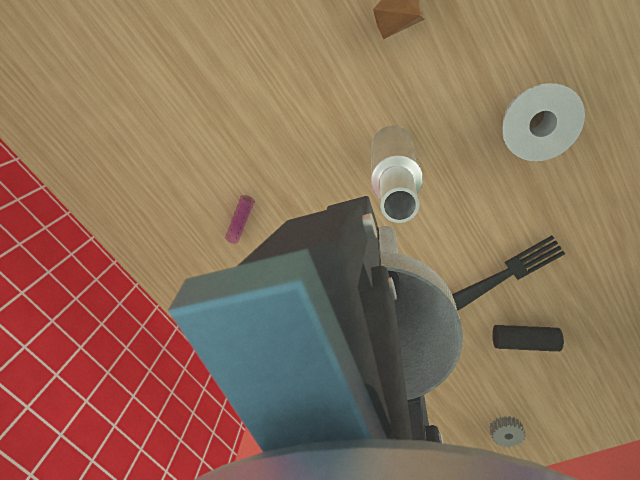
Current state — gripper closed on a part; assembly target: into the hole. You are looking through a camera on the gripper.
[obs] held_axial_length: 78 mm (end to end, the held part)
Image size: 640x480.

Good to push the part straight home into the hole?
Not yet. Tilt the part's tail end 7.4° away from the camera, pivoting on its leading end. Move the part 8 mm right and 1 mm towards the camera. Then guide it straight in.
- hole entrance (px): x=399, y=205
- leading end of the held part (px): x=385, y=236
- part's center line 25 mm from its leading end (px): x=384, y=259
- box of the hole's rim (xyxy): [384, 190, 415, 219]
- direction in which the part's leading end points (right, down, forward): [0.15, -0.34, 0.93]
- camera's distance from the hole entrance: 21.0 cm
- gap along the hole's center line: 29 mm
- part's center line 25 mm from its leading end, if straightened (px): x=386, y=266
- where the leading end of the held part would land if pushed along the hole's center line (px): x=383, y=209
